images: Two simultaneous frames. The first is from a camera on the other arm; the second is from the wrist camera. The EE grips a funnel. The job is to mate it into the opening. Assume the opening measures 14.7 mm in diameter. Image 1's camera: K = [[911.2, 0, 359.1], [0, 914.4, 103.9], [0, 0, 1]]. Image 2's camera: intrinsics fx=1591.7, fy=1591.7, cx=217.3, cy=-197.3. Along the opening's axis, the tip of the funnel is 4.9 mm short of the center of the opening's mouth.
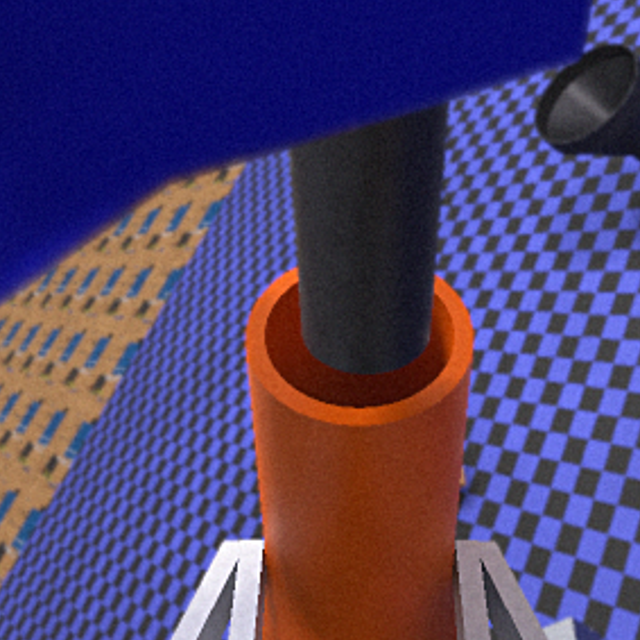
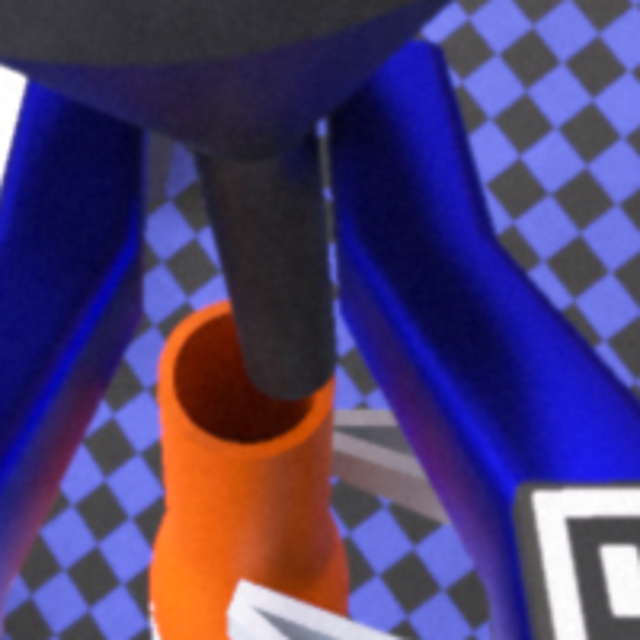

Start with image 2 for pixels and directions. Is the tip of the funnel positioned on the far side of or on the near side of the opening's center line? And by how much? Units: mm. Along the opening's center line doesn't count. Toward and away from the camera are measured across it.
1 mm to the near side

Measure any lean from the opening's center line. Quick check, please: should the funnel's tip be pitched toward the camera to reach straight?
No

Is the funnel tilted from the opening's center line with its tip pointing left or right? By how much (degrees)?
6 degrees right

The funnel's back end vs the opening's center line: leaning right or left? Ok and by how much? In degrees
6 degrees left
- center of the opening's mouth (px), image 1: x=359, y=329
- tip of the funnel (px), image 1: x=366, y=329
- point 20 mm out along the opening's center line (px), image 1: x=359, y=114
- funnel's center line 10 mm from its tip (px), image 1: x=366, y=208
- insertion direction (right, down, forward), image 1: [0.00, 0.84, 0.54]
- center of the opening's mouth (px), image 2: x=246, y=374
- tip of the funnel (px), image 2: x=291, y=358
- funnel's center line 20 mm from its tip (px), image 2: x=268, y=223
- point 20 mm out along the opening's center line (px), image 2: x=244, y=252
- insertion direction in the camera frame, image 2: [0.02, 0.78, 0.62]
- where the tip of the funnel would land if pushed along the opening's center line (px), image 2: x=291, y=386
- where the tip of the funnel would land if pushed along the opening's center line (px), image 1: x=365, y=376

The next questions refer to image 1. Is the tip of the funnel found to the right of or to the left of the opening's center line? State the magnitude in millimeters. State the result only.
0 mm

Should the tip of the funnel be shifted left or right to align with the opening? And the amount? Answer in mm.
0 mm
